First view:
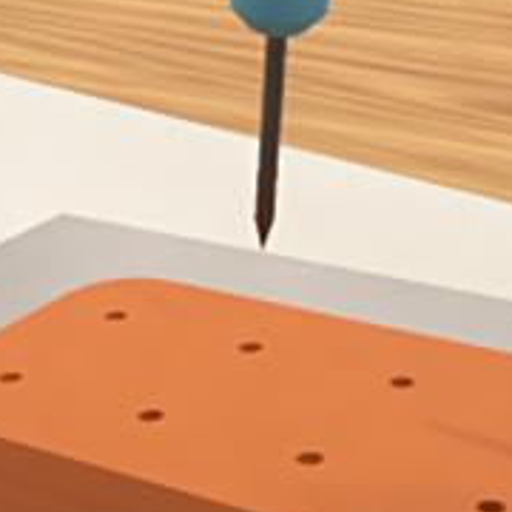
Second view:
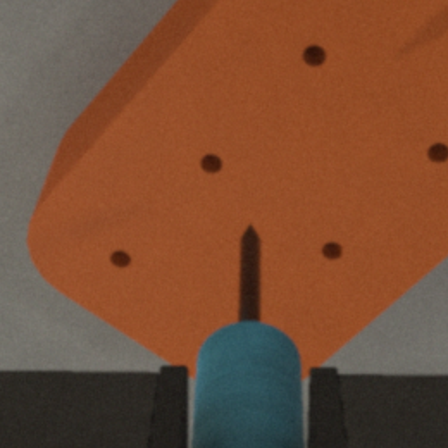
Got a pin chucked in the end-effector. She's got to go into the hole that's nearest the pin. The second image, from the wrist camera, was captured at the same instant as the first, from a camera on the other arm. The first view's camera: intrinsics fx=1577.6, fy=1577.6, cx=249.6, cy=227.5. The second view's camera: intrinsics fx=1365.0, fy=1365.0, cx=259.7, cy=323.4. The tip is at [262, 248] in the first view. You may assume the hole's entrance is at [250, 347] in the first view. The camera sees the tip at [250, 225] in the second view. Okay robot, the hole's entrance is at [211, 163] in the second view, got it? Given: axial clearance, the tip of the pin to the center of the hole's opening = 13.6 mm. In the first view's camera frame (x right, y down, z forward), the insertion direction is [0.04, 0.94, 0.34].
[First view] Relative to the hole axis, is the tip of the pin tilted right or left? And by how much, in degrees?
left, 5.5 degrees
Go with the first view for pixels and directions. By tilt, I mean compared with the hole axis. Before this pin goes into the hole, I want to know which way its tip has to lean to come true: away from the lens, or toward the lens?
Toward the lens
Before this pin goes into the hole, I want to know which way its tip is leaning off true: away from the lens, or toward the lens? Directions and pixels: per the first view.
Away from the lens
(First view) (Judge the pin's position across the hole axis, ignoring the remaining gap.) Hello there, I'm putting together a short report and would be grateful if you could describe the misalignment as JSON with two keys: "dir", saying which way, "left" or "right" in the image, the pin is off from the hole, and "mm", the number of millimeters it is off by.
{"dir": "right", "mm": 1.7}
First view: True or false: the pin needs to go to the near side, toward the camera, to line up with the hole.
False
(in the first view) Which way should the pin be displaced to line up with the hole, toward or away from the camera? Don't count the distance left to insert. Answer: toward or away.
away
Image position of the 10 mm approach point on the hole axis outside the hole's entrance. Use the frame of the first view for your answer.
[247, 262]
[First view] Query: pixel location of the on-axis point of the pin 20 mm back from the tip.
[274, 63]
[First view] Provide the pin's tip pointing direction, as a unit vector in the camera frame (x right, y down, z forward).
[-0.06, 0.91, 0.41]
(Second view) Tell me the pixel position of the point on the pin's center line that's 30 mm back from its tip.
[248, 393]
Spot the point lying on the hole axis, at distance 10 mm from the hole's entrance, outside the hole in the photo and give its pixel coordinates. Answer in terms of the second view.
[201, 212]
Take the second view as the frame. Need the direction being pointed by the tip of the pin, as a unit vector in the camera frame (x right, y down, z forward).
[0.00, -0.56, 0.83]
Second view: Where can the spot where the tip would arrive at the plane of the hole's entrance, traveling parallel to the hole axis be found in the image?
[261, 157]
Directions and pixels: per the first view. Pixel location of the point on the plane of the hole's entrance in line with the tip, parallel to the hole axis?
[267, 368]
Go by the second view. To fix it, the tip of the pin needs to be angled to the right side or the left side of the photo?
It needs to be angled to the right side.
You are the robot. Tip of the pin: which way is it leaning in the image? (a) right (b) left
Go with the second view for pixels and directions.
b
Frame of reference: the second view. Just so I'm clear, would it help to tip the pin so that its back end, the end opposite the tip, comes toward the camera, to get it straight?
No
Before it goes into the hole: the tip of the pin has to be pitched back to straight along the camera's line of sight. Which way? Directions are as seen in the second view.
Toward the lens
